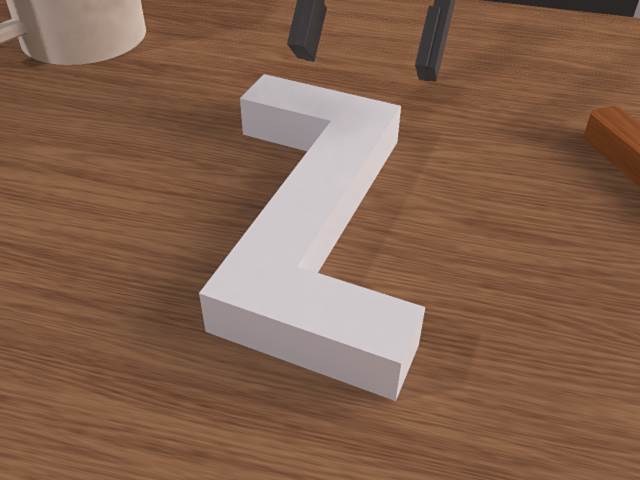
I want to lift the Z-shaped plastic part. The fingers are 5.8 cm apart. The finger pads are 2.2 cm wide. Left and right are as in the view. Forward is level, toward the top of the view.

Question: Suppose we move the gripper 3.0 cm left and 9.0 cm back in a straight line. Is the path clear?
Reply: Yes.
